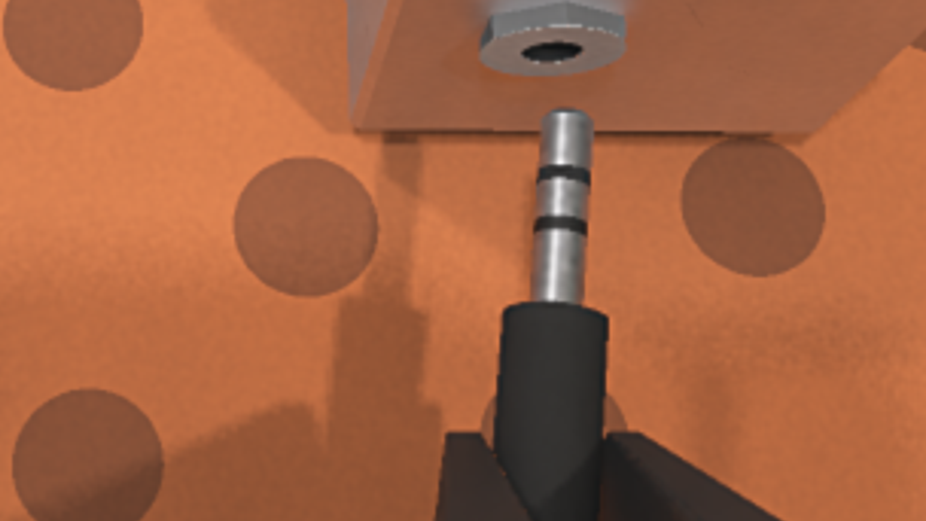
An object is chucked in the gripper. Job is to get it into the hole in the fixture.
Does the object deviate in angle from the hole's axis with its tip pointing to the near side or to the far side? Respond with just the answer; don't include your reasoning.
far side

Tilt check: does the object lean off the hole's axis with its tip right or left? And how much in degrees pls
right, 7°

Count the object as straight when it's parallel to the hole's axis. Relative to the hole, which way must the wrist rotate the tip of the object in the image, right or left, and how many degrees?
Left, 7 degrees

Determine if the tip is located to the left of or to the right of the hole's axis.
right

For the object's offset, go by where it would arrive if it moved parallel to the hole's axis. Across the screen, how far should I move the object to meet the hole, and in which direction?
0.8 mm to the left

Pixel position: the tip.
(568, 114)

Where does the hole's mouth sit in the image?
(552, 51)

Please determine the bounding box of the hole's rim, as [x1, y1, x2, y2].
[521, 41, 583, 62]

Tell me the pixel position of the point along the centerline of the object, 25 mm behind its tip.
(544, 485)

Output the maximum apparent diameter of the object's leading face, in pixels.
37 px

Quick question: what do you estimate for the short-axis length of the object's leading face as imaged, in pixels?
13 px

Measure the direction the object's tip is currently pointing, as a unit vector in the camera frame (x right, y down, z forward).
[0.13, -0.93, 0.35]

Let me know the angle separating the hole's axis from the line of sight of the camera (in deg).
70°

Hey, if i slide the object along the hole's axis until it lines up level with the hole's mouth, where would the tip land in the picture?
(564, 52)

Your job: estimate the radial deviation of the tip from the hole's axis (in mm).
0.8 mm

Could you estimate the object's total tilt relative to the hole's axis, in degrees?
8°
